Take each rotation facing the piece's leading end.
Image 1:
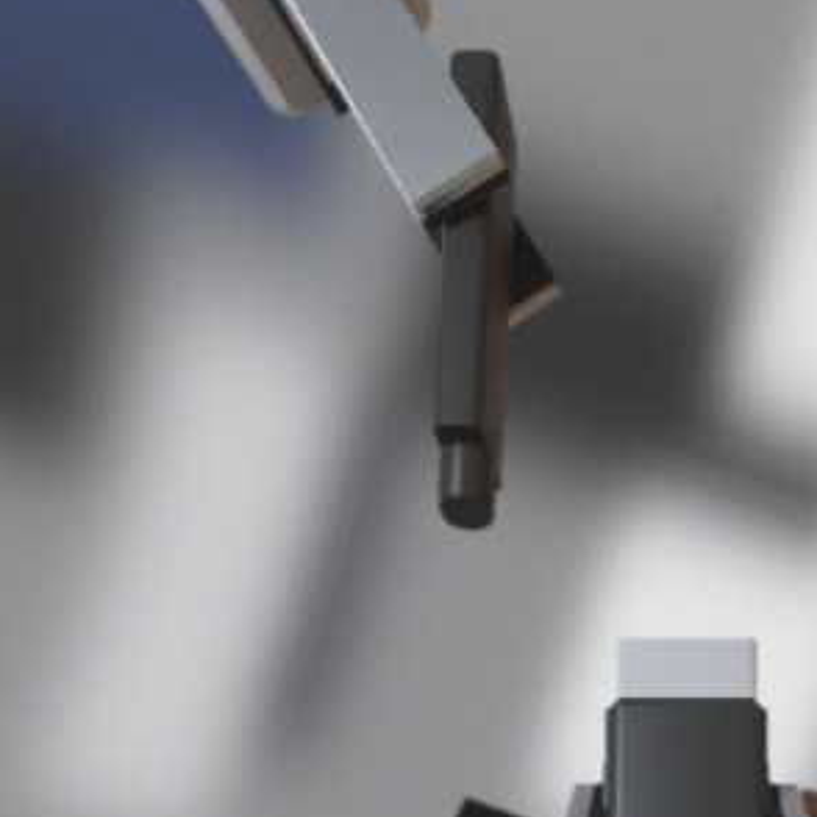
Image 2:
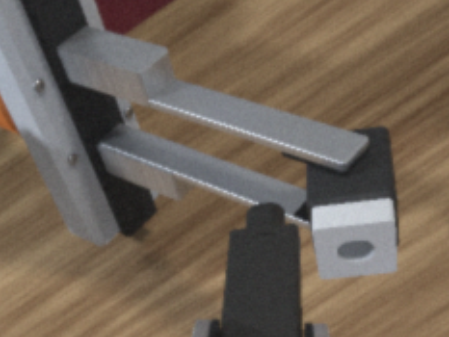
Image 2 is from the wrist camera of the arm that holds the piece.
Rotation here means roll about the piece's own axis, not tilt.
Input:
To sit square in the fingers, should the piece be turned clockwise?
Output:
no

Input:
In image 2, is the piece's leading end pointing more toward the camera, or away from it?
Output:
away

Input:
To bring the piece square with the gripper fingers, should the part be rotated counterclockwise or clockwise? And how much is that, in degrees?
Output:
10° counterclockwise
